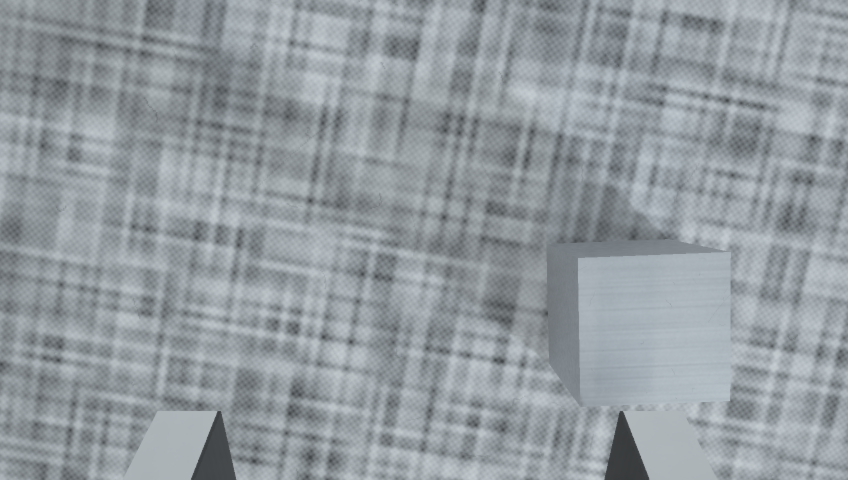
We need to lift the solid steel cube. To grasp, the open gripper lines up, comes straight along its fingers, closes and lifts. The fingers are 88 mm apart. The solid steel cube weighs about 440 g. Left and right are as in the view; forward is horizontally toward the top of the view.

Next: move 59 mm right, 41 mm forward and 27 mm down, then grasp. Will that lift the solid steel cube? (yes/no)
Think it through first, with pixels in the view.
Open fingertips: (475, 257) and (802, 257)
Their height above the table: 27 mm
Way in: clear.
The fingers overlap it by 18 mm from their tips.
Width at the pads: 38 mm
Once gripped, the pads press on it head-on.
Weight: about 440 g
Center of mass: (629, 314)
The pads can hold that.
Answer: yes
